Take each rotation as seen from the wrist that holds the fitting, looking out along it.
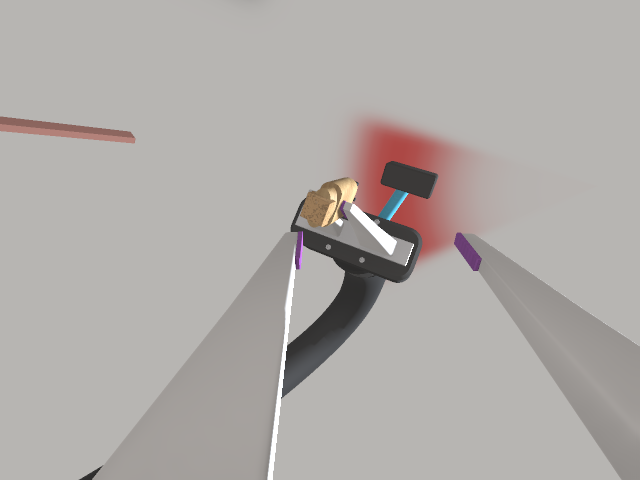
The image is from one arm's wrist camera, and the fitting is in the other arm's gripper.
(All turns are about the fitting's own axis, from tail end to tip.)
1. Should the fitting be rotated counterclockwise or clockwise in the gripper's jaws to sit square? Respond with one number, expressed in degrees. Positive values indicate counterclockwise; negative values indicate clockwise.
-6

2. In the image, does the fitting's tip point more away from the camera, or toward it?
toward
